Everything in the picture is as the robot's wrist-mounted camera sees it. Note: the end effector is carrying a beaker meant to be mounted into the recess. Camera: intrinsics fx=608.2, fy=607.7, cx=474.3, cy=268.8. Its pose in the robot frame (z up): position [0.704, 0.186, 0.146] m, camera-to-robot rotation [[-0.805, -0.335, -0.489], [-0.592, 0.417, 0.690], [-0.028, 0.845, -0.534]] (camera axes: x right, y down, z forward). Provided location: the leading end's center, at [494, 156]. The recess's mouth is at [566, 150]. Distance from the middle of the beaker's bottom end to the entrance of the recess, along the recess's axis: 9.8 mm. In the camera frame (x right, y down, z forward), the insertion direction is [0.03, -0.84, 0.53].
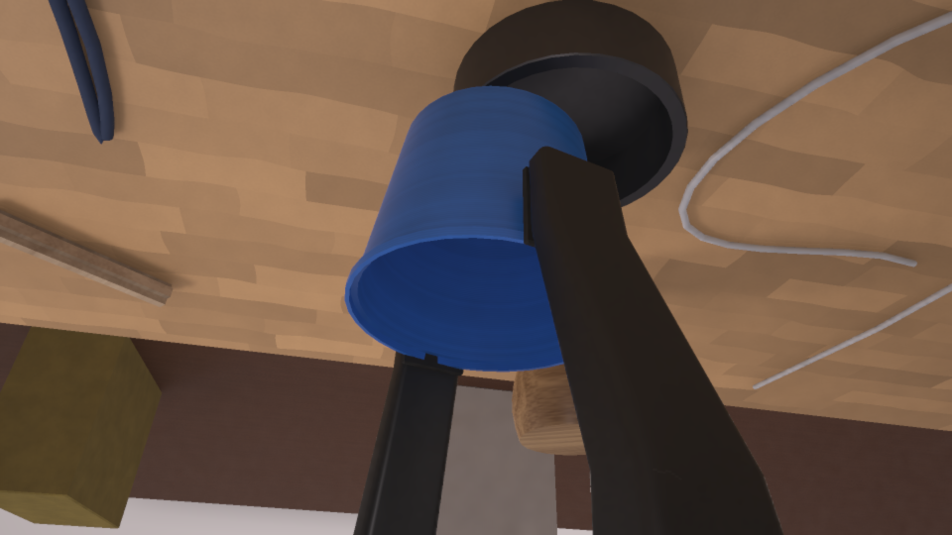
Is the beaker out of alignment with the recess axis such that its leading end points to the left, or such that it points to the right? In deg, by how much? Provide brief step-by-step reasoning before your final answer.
Leading end at [494, 156]
30 mm back along its center line: [487, 246]
If it were straight, that would be at [492, 247]
The difference has a component of 5.0 px to the left
At about 4.05 px/mm, that's 5.0 / 4.05 = 1.2 mm
Its tail end leans asin(1.2 / 30) = 2° that way, so its leading end points to the right
Answer: Right, 2°

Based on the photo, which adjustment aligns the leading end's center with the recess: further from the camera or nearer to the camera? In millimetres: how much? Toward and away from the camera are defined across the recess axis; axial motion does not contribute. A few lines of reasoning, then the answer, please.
Leading end at [494, 156], recess at [566, 150]
Gap along the axis ≈ 9.8 mm
Pushed straight in, it lands at [494, 130]
Its miss has a component of 23.7 px nearer to the camera
Scale that way ≈ 2.48 px/mm
Offset = 23.7 / 2.48 = 9.6 mm
Answer: Further, 9.6 mm

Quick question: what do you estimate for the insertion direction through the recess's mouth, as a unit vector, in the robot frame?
[0.00, 0.00, -1.00]

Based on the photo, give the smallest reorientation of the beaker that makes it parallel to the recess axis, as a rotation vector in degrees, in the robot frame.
[1, -2, 0]

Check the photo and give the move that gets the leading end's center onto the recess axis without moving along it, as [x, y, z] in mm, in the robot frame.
[-21.4, -6.5, 0.0]

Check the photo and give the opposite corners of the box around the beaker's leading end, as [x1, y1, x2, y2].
[405, 86, 584, 212]

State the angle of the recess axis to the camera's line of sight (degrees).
47°

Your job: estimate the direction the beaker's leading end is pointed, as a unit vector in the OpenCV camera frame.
[0.07, -0.84, 0.54]

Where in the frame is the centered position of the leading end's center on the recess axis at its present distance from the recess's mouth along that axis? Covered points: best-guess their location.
[568, 176]
